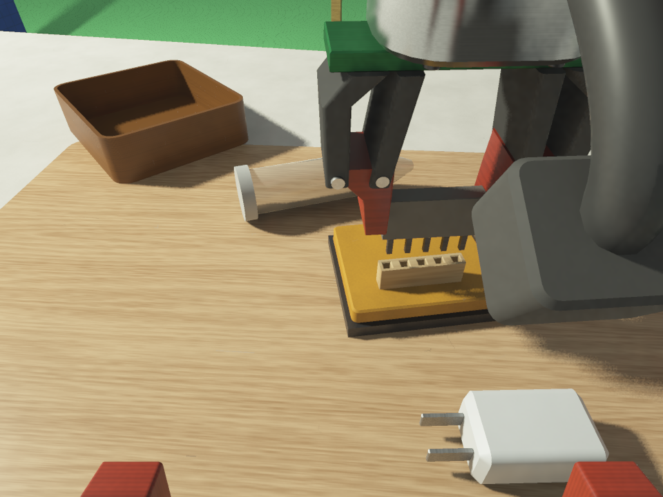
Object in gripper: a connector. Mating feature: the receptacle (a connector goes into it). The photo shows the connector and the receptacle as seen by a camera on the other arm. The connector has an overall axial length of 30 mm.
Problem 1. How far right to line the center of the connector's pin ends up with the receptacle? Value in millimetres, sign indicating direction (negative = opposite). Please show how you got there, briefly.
Lower end at [425, 250], receptacle at [422, 261]
Gap along the axis ≈ 7.7 mm
Pushed straight in, it lands at [422, 263]
Its miss has a component of 0.9 px right
Scale that way ≈ 2.27 px/mm
Offset = 0.9 / 2.27 = 0.4 mm
So: -0.4
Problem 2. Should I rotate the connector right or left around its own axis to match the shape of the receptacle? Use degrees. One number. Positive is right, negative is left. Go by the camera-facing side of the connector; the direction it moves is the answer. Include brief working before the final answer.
Across its lower end, its midline runs from [386, 252] to [463, 248]
Matched to the receptacle, that would run from [386, 254] to [462, 247]
So it's rolled about 3° left
So: 3
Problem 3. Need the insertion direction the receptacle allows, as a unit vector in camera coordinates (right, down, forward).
[0.00, 0.76, 0.65]
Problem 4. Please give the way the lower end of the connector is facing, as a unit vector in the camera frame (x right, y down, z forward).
[0.00, 0.76, 0.65]
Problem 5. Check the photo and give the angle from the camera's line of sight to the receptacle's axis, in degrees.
49 degrees
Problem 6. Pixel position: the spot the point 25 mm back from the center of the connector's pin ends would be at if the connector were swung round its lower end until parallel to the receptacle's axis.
[433, 203]
